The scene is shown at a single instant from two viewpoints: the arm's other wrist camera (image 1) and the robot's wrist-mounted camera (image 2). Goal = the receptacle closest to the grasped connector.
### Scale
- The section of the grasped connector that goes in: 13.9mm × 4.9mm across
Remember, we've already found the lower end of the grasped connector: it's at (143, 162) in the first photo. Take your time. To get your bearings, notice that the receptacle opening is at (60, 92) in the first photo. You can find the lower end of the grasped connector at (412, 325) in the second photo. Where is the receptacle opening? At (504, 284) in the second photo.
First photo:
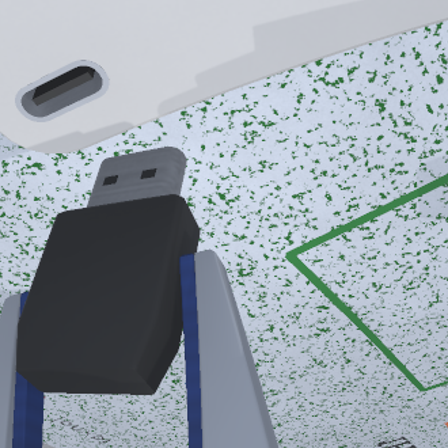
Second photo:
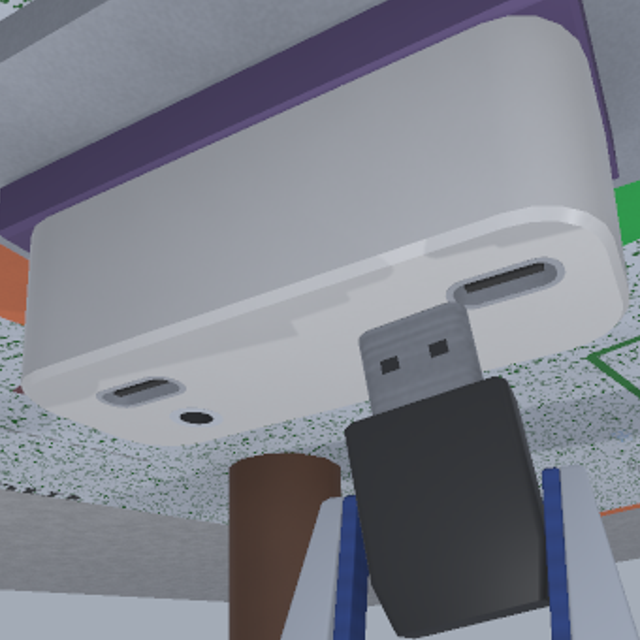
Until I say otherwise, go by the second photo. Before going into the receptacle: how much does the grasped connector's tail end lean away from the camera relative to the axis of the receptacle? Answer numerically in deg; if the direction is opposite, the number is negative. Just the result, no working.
-2
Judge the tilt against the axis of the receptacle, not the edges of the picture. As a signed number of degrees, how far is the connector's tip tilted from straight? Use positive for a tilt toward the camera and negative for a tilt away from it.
-2°
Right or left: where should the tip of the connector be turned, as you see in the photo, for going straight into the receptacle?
right
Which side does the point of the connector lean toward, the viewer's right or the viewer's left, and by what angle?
The viewer's left, 7°
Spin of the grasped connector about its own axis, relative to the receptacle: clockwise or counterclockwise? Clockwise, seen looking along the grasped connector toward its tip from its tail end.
Clockwise
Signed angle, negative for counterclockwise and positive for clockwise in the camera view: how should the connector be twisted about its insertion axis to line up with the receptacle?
-6°
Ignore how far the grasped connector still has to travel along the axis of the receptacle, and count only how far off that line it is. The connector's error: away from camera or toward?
Toward the camera.
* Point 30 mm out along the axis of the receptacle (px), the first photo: (21, 229)
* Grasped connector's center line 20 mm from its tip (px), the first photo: (114, 267)
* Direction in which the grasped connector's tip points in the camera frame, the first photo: [0.22, -0.84, 0.49]
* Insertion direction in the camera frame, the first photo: [0.11, -0.82, 0.56]
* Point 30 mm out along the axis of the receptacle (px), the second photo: (526, 495)
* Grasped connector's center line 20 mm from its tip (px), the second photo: (444, 476)
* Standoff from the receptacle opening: 9.7 mm
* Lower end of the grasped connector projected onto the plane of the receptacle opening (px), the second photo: (407, 256)
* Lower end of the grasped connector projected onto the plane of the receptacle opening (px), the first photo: (147, 124)
